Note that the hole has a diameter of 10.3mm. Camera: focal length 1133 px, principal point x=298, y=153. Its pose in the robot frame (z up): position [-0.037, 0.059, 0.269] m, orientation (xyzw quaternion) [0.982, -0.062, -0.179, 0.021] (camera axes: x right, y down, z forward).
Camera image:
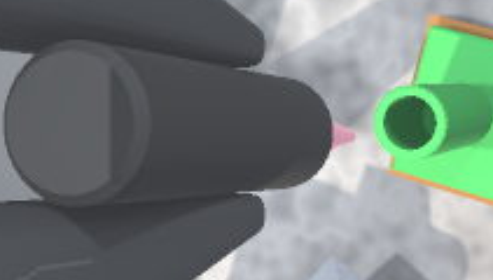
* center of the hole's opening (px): x=409, y=122
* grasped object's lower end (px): x=350, y=136
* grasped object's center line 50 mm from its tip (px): x=221, y=130
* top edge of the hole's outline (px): x=409, y=95
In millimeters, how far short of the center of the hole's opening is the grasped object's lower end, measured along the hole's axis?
Unclear from nearly end-on: about 24 to 46 mm. A look from the side would settle it.
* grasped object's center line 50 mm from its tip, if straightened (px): x=212, y=159
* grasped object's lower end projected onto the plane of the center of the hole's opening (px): x=420, y=125
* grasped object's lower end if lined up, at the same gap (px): x=337, y=133
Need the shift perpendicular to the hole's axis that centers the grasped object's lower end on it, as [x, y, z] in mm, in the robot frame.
[-2.0, 0.7, 0.0]
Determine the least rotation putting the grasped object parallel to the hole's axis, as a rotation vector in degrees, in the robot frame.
[3, -2, 0]
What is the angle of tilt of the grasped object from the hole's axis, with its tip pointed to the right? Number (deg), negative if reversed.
-1
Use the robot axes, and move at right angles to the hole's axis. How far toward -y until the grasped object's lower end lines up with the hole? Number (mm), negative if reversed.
-0.7
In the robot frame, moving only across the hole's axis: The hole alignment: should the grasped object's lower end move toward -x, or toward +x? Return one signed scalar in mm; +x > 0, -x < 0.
-2.0
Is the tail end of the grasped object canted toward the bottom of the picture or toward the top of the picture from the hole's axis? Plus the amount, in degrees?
up, 4°
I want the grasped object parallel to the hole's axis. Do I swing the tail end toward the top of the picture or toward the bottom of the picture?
down
